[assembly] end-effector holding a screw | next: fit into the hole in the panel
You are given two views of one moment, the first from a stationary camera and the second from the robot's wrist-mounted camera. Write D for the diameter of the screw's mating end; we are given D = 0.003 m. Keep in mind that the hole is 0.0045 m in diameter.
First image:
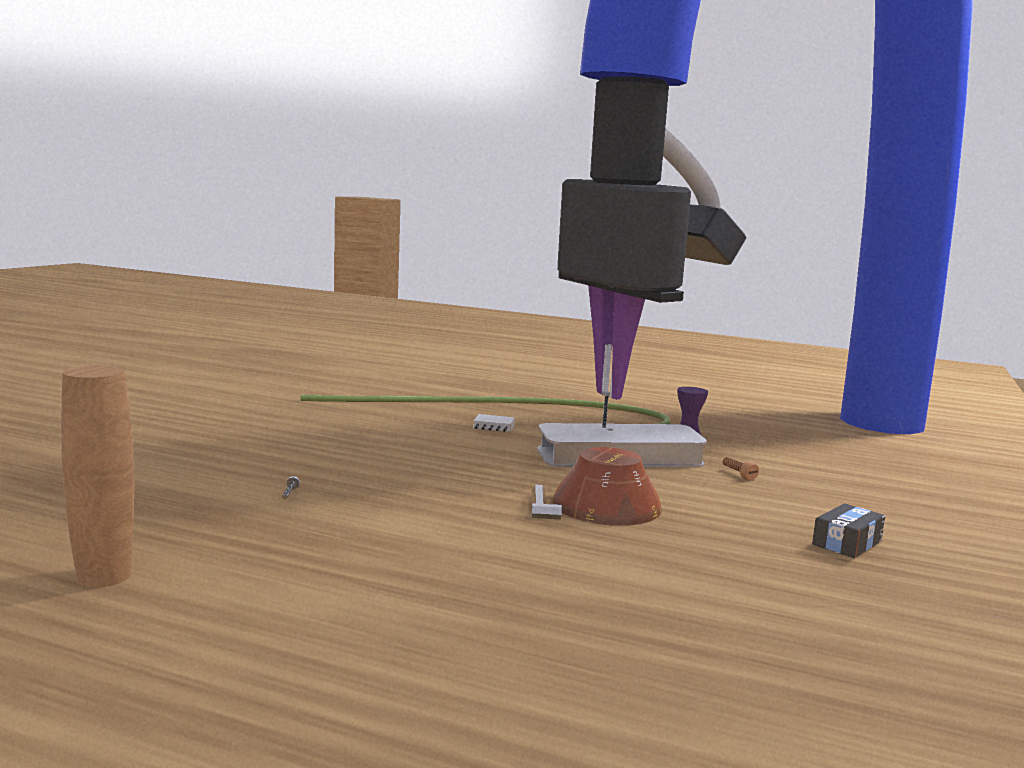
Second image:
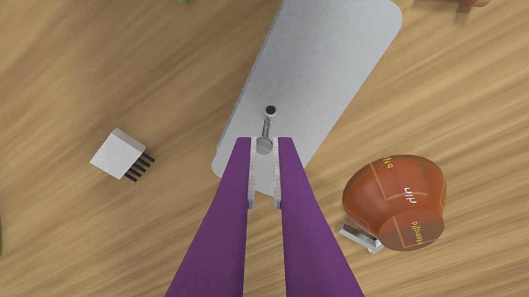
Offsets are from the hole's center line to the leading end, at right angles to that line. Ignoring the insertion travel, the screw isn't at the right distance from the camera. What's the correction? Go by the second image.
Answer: Bring it closer to the camera.
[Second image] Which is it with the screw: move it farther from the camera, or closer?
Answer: Move it closer to the camera, 4.4 mm.
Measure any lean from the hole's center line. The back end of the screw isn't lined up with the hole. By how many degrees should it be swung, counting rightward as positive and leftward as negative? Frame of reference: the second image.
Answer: +3°
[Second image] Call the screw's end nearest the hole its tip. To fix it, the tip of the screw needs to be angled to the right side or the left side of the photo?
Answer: It needs to be angled to the left side.
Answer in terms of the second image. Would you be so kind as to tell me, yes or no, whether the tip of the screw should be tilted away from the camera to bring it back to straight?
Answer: No
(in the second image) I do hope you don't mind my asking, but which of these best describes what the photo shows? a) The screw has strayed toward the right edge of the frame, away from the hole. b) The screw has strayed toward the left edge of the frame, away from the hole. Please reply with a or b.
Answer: b
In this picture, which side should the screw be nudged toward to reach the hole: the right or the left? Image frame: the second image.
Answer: It should be nudged toward the right.
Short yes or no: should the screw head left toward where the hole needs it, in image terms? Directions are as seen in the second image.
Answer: No
